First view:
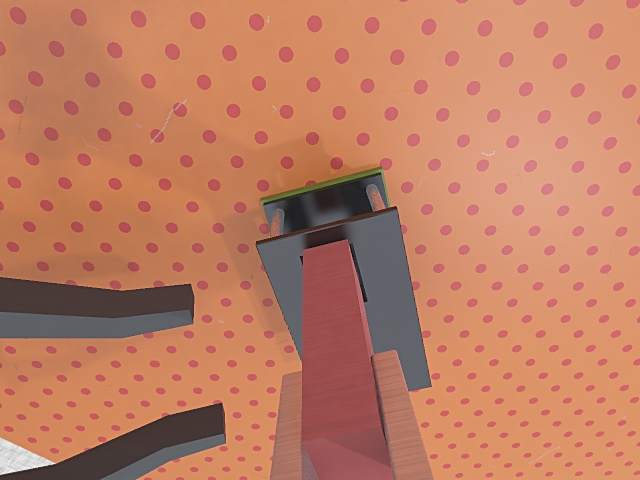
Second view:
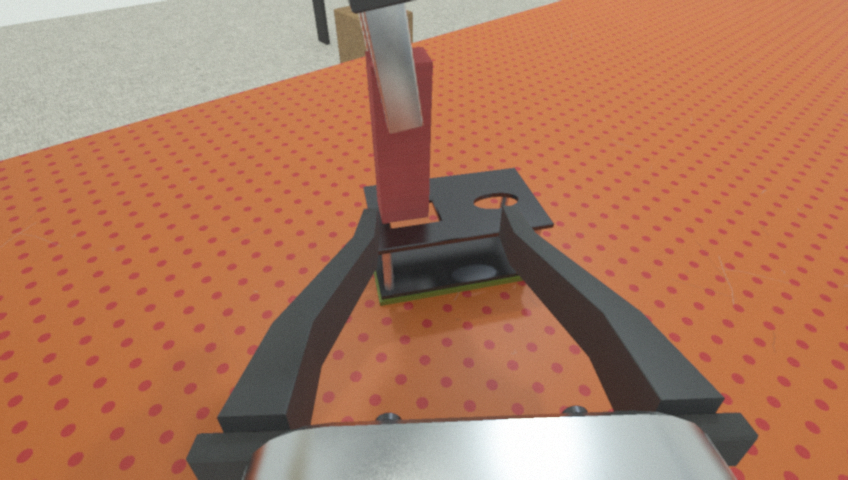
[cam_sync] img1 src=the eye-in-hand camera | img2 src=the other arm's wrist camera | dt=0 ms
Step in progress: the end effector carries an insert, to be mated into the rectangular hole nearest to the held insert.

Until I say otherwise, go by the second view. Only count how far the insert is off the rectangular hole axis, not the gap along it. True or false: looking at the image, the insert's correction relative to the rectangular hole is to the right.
True
